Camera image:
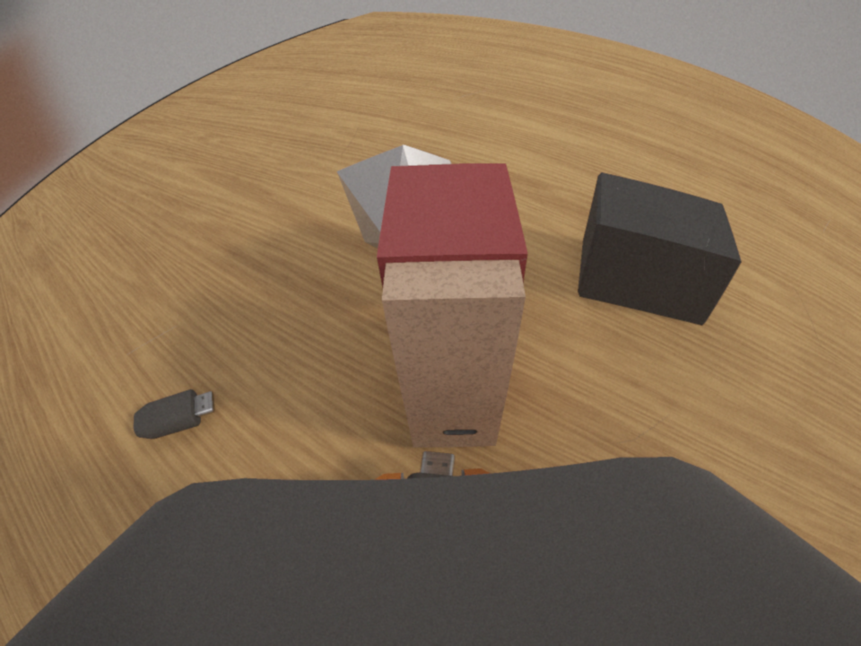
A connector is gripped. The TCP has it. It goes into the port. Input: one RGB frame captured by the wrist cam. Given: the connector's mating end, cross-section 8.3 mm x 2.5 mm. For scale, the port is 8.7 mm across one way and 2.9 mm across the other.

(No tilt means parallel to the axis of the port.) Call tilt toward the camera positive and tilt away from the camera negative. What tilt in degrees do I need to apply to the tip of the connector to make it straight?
+4°
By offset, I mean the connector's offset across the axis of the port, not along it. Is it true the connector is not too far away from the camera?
Yes
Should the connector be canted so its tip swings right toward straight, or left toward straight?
Left
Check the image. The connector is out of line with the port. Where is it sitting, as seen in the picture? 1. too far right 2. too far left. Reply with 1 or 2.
2
